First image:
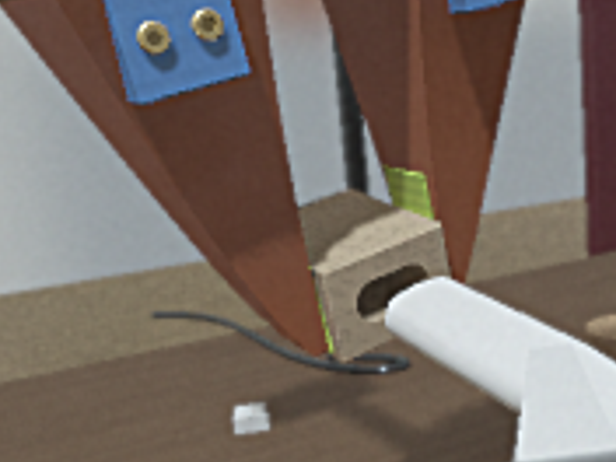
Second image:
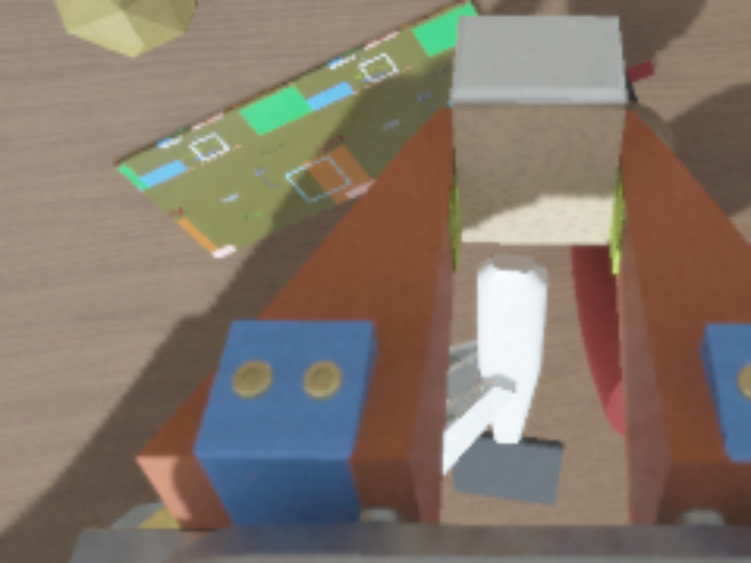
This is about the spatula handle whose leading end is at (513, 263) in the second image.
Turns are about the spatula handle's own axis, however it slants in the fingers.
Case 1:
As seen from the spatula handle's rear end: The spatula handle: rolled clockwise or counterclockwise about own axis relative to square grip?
counterclockwise

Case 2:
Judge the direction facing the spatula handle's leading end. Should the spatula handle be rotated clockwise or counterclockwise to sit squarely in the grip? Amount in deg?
7° counterclockwise

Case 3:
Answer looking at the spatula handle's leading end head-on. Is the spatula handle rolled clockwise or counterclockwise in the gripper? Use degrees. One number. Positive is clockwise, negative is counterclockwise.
7

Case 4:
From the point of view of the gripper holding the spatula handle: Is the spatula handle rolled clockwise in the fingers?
no
